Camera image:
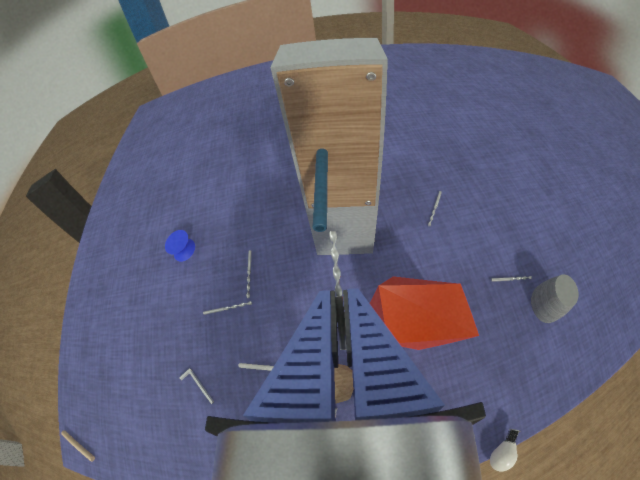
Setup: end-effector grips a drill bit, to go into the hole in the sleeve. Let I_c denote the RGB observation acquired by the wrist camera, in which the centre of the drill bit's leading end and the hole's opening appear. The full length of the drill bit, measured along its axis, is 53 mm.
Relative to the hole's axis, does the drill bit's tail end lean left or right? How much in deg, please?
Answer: 6° right
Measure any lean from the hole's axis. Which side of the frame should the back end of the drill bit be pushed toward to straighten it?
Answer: Left
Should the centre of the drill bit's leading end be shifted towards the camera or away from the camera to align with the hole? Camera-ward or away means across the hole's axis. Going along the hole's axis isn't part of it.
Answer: away
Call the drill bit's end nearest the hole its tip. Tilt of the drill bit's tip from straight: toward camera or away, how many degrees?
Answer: Toward, 17°
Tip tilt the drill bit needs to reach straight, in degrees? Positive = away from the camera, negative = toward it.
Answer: +17°
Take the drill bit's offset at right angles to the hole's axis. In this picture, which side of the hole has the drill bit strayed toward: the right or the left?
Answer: It has strayed toward the right.
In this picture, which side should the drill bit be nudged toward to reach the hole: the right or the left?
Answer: It should be nudged toward the left.
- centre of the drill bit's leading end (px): [332, 231]
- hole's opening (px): [319, 228]
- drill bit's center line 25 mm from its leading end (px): [338, 286]
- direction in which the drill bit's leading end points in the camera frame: [-0.08, -0.97, 0.23]
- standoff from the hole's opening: 0.42 cm
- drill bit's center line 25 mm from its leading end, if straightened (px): [332, 283]
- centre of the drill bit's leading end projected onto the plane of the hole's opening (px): [332, 224]
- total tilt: 18°
